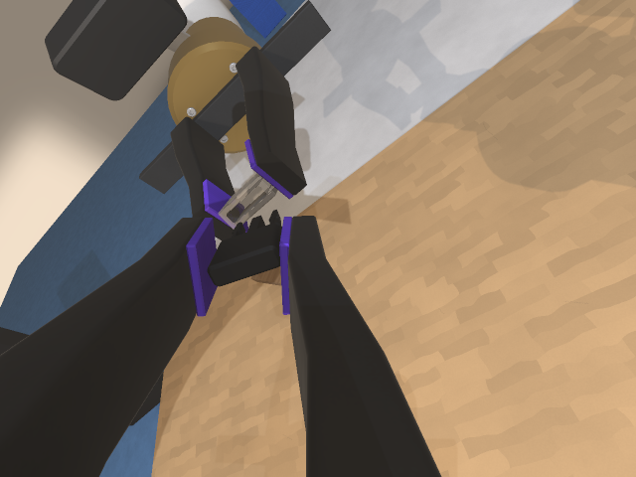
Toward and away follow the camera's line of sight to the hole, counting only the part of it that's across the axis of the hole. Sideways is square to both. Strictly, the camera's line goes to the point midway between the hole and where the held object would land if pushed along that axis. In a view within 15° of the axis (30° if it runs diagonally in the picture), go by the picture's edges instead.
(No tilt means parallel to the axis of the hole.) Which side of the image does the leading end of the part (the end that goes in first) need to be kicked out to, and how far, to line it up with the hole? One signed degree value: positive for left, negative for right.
-3°
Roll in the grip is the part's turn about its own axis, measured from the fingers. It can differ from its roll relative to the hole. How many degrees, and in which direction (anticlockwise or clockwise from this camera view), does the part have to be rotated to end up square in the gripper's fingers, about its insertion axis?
19°, clockwise
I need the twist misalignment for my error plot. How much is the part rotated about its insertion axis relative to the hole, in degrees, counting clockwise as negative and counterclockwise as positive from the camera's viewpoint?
-21°
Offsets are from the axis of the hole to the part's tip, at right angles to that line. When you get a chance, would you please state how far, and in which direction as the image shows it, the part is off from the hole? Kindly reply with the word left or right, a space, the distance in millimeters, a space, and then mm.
right 7 mm
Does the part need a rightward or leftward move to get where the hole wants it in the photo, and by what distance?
Leftward, 7 mm
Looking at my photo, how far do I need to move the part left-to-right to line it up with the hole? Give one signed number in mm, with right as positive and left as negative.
-7 mm
